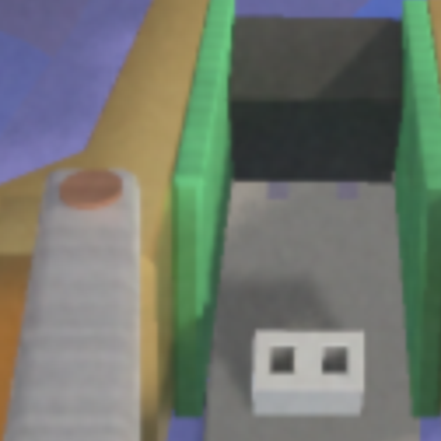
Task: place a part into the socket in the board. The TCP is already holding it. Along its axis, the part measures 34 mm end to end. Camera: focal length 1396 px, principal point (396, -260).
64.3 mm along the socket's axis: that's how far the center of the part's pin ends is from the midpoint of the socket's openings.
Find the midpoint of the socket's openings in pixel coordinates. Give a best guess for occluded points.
(308, 358)
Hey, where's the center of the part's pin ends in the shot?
(313, 189)
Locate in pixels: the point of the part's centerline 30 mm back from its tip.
(316, 74)
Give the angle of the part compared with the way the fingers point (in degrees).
53°
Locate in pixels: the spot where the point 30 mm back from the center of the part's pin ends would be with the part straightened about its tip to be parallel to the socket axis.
(316, 72)
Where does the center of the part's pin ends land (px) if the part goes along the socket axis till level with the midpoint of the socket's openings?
(309, 354)
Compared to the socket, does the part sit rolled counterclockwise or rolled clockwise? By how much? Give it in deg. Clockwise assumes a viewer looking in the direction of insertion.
0°
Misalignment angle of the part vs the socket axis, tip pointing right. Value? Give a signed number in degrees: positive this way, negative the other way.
0
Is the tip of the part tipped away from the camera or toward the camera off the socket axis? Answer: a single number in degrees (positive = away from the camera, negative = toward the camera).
0
